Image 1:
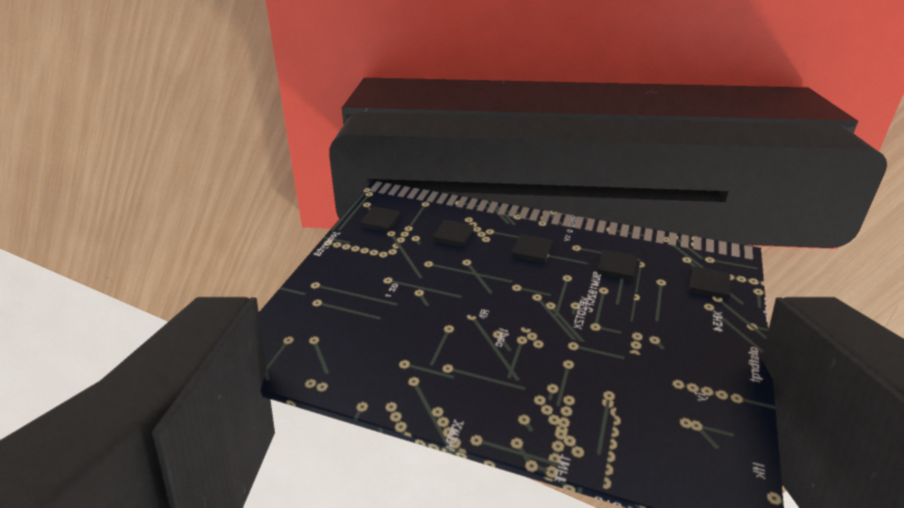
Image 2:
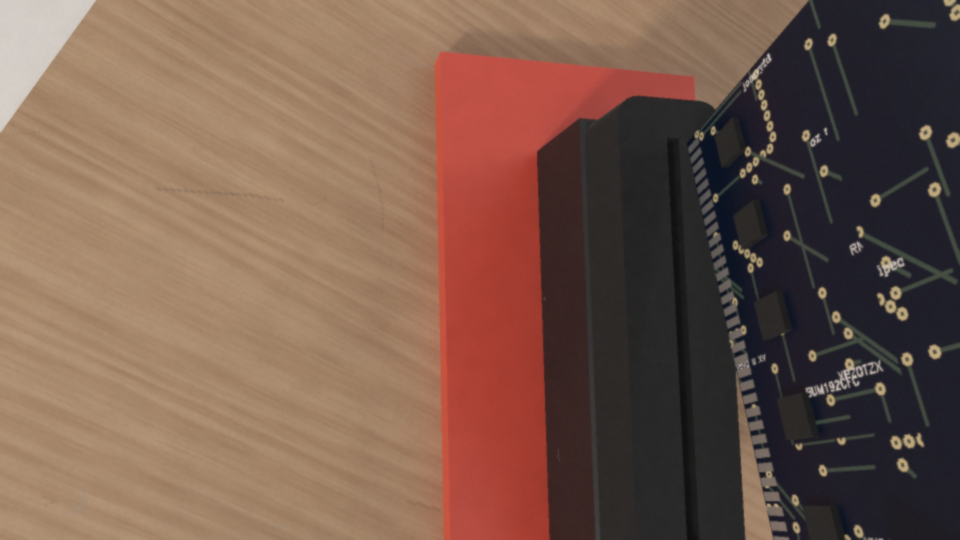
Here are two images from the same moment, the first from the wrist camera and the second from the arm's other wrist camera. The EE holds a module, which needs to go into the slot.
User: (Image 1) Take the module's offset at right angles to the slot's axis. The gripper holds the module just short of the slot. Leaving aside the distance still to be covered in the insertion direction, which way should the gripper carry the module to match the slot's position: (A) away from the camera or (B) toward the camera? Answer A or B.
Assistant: A
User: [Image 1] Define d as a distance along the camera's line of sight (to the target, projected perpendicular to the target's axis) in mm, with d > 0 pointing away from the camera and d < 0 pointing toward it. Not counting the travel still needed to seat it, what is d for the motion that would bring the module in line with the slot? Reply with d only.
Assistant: 1.0
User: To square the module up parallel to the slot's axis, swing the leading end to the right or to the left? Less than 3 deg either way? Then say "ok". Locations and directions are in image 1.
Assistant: Left
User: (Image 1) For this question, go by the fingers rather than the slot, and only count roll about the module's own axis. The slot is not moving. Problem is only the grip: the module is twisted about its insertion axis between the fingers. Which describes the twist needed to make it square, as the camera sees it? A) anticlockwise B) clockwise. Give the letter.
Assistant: B
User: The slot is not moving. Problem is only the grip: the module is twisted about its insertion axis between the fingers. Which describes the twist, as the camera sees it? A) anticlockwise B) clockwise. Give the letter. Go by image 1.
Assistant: A
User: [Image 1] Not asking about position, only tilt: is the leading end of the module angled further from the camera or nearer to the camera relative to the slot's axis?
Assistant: Nearer
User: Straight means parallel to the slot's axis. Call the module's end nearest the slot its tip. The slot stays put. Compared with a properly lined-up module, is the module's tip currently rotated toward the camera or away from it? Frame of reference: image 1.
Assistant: The tip is rotated 3° toward the camera.
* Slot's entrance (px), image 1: [543, 190]
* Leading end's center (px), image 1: [548, 213]
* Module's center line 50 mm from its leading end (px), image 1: [461, 434]
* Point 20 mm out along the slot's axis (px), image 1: [549, 240]
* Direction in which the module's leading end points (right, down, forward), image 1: [0.34, -0.60, 0.72]
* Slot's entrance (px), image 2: [682, 336]
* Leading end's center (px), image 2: [733, 338]
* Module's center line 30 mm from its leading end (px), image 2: [871, 274]
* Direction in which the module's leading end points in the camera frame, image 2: [-0.14, 0.34, 0.93]
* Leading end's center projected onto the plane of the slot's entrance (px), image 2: [688, 337]
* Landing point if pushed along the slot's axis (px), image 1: [545, 185]
